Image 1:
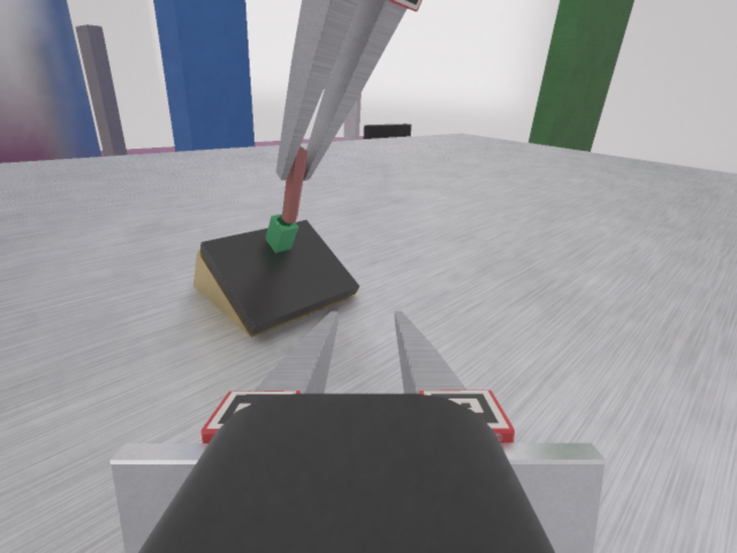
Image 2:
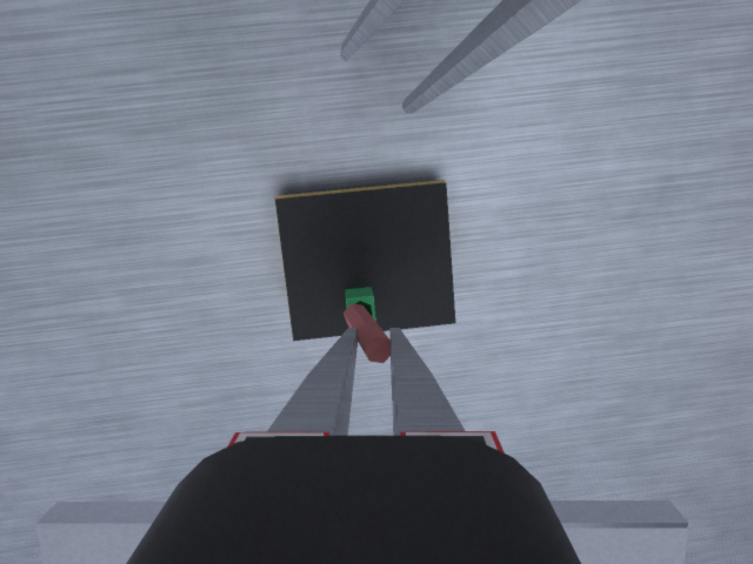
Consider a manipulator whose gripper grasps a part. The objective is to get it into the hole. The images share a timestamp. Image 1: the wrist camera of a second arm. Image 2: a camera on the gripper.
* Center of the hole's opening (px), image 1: [285, 221]
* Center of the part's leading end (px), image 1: [289, 217]
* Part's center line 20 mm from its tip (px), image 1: [293, 192]
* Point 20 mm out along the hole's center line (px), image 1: [292, 195]
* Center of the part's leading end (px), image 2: [354, 314]
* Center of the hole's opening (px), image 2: [361, 312]
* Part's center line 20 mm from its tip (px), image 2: [363, 327]
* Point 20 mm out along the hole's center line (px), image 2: [362, 325]
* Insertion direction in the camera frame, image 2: [-0.06, -0.18, 0.98]
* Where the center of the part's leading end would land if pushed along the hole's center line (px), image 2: [354, 313]
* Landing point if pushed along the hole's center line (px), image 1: [288, 220]
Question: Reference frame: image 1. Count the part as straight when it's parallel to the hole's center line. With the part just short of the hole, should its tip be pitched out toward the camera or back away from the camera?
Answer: Out toward the camera
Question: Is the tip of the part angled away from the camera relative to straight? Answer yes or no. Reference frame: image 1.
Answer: yes
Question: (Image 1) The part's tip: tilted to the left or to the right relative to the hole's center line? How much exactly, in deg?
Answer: 7° right
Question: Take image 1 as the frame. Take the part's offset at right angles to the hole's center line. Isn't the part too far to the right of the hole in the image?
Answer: Yes
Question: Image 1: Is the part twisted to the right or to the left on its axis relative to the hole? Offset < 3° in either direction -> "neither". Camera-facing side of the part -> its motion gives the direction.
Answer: Right
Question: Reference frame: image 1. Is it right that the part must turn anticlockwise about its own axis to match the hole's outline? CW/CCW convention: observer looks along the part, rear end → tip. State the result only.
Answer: No
